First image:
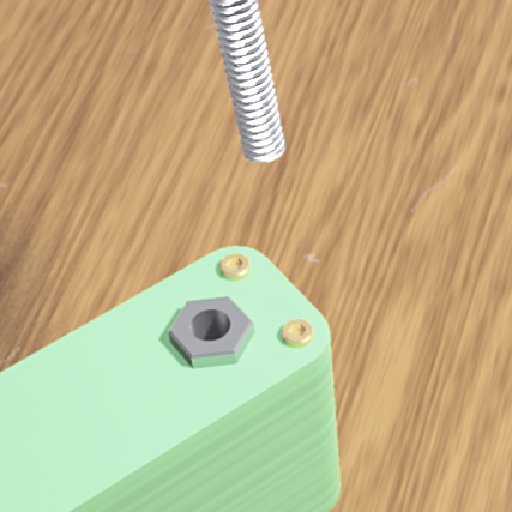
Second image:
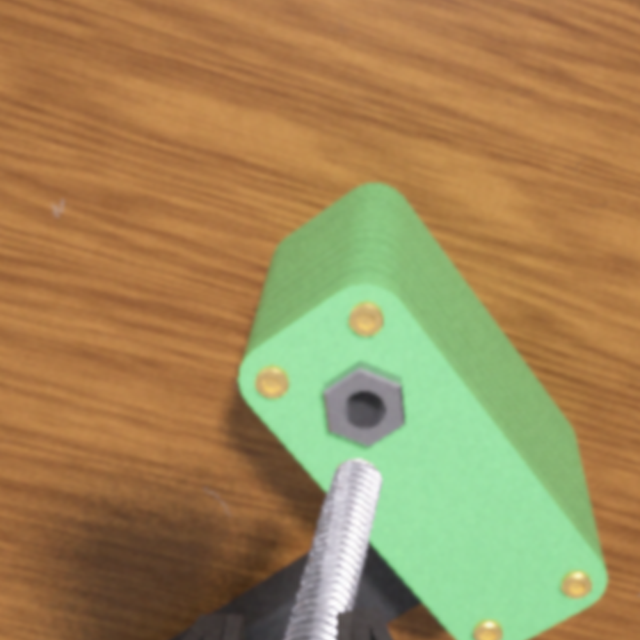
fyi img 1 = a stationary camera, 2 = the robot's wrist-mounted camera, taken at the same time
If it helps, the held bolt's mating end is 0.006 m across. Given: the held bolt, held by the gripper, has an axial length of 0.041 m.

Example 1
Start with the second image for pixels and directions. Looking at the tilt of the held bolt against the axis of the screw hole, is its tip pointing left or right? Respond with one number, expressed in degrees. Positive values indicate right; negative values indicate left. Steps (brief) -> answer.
Tip at (357, 478)
20 mm back along its center line: (328, 588)
If it were straight, that would be at (349, 576)
The difference has a component of 20.6 px left
At about 9.56 px/mm, that's 20.6 / 9.56 = 2.2 mm
Its rear end leans asin(2.2 / 20) = 6° that way, so its tip points right
So: 6
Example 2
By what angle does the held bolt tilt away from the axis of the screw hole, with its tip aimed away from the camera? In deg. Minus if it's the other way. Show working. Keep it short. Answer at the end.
Tip at (357, 478)
20 mm back along its center line: (328, 588)
If it were straight, that would be at (349, 576)
The difference has a component of 14.5 px farther from the camera
At about 7.73 px/mm, that's 14.5 / 7.73 = 1.9 mm
Its rear end leans asin(1.9 / 20) = 5° that way, so its tip points closer to the camera
So: -5
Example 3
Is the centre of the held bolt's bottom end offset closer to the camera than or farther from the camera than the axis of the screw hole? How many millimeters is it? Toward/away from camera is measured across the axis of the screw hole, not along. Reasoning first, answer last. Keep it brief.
The second image: tip at (357, 478), screw hole at (364, 409)
The first image: tip at (264, 150), screw hole at (210, 325)
Let g be the gap along the axis, d the offset away from the second image's camera, and s the offset to the right in the second image
s ≈ -0.2 mm
In the second image it looks 8.1 mm out along the axis: 0.47 g + 0.88 d = 8.1
In the first image it looks 22.3 mm out along the axis: 0.62 g + 0.2 d - 0.76 s = 22.3
Solving: g = 39.6 mm, d = -11.9 mm
So: closer, 11.9 mm
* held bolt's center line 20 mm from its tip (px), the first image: (239, 28)
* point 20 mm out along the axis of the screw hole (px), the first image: (195, 242)
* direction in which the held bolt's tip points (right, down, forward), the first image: [0.09, 0.69, 0.72]
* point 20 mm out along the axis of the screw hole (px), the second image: (359, 478)
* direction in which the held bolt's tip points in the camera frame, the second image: [0.12, -0.60, 0.79]
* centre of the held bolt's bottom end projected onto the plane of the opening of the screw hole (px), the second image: (369, 338)
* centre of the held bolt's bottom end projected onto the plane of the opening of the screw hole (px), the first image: (283, 326)
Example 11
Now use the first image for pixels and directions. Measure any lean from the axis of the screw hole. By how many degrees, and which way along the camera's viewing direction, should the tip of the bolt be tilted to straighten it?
7° away from the camera
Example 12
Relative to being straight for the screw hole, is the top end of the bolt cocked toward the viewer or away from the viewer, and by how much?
Away from the viewer, 7°
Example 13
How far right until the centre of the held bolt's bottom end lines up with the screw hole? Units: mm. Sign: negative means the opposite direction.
-11.5
